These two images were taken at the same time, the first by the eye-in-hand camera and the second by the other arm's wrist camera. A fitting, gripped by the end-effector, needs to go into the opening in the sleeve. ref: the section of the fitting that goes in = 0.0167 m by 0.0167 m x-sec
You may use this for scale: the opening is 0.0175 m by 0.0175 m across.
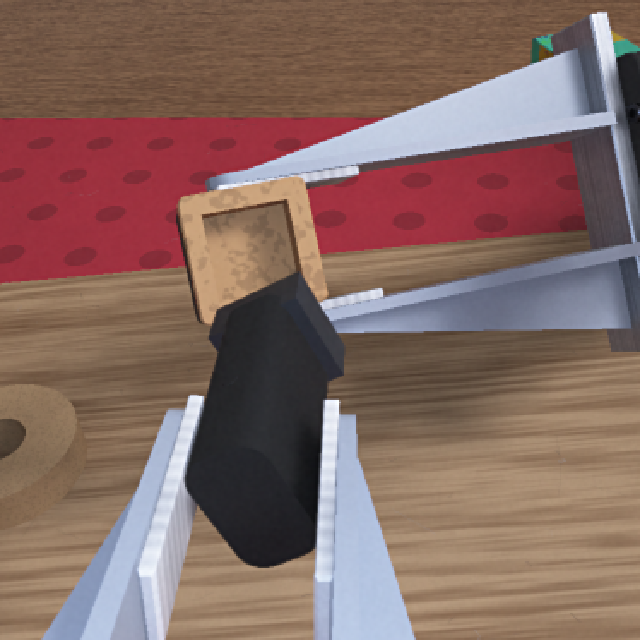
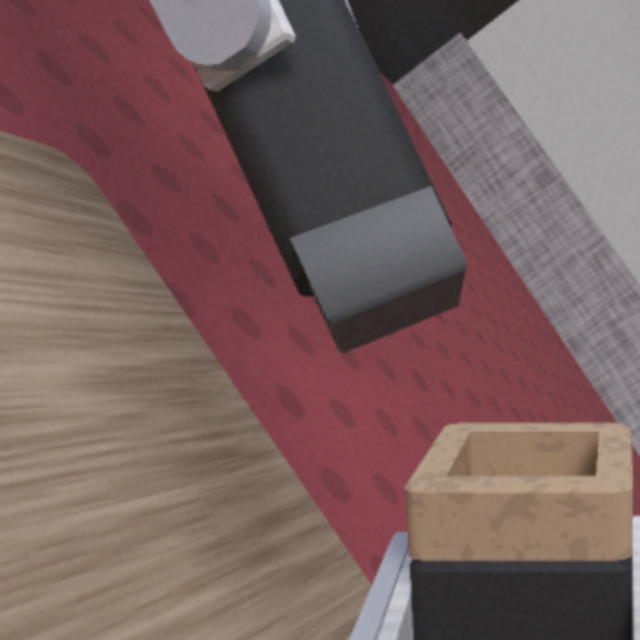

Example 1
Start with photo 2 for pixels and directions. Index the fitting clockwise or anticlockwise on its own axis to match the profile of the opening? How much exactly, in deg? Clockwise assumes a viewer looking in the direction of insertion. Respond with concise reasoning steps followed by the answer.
Across its tip, its midline runs from (338, 339) to (462, 289)
Matched to the opening, that would run from (343, 342) to (460, 284)
So it's rolled about 19° anticlockwise
Final answer: 19° clockwise

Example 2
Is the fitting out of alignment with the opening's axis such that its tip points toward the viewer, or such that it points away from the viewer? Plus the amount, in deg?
23° toward

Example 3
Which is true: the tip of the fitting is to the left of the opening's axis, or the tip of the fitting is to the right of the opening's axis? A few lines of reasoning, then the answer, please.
Tip at (401, 313), opening at (528, 452)
Gap along the axis ≈ 17.7 mm
Pushed straight in, it lands at (409, 452)
Its miss has a component of 119.0 px to the left
Scale that way ≈ 8.06 px/mm
Offset = 119.0 / 8.06 = 14.8 mm
Final answer: Left

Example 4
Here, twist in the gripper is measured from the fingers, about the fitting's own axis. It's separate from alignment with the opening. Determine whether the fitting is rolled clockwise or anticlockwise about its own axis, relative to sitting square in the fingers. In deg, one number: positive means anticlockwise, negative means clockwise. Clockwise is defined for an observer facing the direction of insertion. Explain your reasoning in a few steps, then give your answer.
Across its tip, its midline runs from (338, 339) to (462, 289)
Square in the fingers, that would run from (348, 343) to (456, 283)
So it's rolled about 29° anticlockwise
Final answer: +29

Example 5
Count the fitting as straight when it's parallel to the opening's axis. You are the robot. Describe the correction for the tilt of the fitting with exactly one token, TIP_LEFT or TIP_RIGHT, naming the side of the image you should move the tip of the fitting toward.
TIP_LEFT

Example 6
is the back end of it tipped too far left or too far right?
left
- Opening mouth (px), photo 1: (253, 250)
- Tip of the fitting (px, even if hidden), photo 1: (281, 325)
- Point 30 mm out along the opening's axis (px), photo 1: (271, 237)
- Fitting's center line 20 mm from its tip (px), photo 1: (271, 388)
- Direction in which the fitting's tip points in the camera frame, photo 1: [0.04, -0.48, 0.88]
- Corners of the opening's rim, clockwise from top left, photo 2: (470, 431), (599, 431), (596, 476), (446, 476)
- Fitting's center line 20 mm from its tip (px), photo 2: (333, 169)
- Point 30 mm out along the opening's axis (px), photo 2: (522, 210)
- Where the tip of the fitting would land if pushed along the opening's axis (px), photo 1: (270, 323)
